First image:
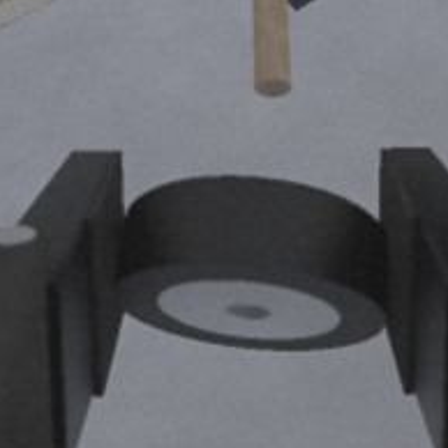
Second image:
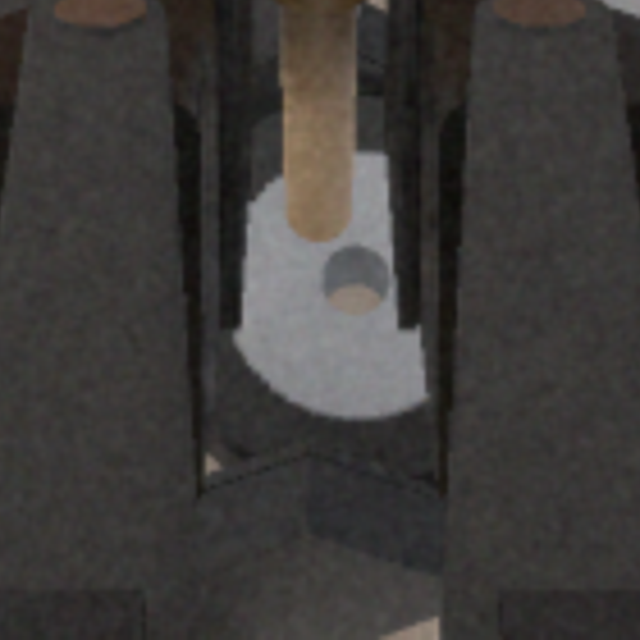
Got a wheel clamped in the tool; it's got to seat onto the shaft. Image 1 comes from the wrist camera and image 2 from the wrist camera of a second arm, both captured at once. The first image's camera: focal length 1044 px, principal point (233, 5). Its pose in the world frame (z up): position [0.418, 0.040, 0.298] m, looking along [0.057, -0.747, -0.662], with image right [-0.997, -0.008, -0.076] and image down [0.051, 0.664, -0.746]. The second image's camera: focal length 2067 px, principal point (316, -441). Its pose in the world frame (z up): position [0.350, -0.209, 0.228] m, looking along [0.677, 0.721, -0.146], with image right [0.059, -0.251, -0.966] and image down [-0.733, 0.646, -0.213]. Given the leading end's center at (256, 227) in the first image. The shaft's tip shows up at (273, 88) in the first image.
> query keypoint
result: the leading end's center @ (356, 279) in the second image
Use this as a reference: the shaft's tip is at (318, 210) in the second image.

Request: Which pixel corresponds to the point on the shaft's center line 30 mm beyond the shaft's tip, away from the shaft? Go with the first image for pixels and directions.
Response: (280, 301)

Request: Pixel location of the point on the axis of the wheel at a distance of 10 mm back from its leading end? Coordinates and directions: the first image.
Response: (249, 302)

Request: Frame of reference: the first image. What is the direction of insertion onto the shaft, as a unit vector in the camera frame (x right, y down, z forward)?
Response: [-0.01, -0.83, 0.56]

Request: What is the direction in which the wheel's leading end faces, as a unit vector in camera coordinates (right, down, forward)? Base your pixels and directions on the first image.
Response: [0.10, -0.83, 0.55]

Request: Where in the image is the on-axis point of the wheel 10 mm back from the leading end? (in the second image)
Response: (355, 314)

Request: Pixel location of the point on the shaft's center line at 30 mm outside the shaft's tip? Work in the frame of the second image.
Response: (318, 362)

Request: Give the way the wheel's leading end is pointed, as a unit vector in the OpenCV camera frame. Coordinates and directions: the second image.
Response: [-0.01, -0.59, -0.81]

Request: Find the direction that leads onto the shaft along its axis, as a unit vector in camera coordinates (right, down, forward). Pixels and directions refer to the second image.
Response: [0.00, -0.68, -0.73]

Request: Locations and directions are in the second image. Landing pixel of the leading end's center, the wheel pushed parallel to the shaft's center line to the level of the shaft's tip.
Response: (359, 177)

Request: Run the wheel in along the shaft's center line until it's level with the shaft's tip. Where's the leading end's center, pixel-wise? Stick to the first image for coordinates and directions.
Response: (253, 99)

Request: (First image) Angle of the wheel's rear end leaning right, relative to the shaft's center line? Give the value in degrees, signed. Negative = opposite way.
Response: -7

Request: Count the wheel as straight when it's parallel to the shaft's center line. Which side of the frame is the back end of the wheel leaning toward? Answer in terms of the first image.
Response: Left

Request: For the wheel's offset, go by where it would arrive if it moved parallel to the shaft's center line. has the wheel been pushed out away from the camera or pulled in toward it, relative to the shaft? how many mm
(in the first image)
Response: pushed out away from the camera, 3.1 mm

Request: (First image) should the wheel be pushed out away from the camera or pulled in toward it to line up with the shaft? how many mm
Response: pulled in toward the camera, 3.1 mm
